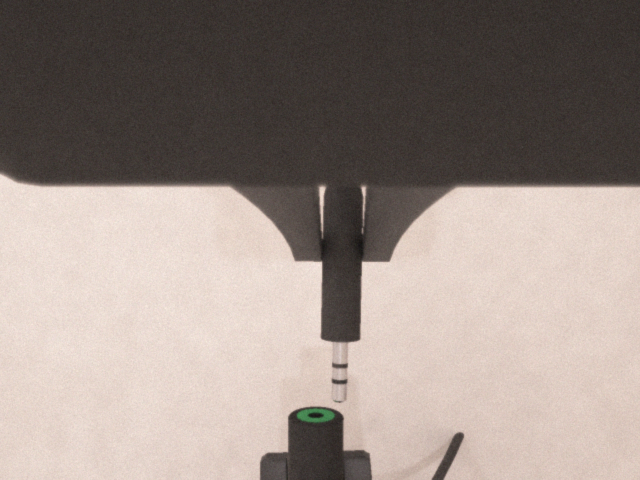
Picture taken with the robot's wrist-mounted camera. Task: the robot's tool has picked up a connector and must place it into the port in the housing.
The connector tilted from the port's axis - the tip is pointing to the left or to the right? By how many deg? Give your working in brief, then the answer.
Tip at (339, 401)
30 mm back along its center line: (341, 266)
If it were straight, that would be at (339, 267)
The difference has a component of 2.4 px to the right
At about 4.54 px/mm, that's 2.4 / 4.54 = 0.5 mm
Its rear end leans asin(0.5 / 30) = 1° that way, so its tip points to the left
Answer: left, 1°

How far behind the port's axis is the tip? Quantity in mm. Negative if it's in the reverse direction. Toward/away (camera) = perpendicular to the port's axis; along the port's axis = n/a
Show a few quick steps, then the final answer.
Tip at (339, 401), port at (315, 415)
Gap along the axis ≈ 3.7 mm
Pushed straight in, it lands at (339, 417)
Its miss has a component of 1.6 px toward the viewer
Scale that way ≈ 1.6 px/mm
Offset = 1.6 / 1.6 = 1.0 mm
Answer: -1.0

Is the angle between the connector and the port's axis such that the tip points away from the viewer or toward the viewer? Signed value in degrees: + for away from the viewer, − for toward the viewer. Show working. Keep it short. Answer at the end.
Tip at (339, 401)
30 mm back along its center line: (341, 266)
If it were straight, that would be at (339, 267)
The difference has a component of 0.6 px away from the viewer
At about 0.56 px/mm, that's 0.6 / 0.56 = 1.1 mm
Its rear end leans asin(1.1 / 30) = 2° that way, so its tip points toward the viewer
Answer: -2

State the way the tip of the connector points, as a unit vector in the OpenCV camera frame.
[-0.02, 1.00, 0.02]

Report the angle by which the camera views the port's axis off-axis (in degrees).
70°

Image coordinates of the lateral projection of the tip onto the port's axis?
(315, 399)
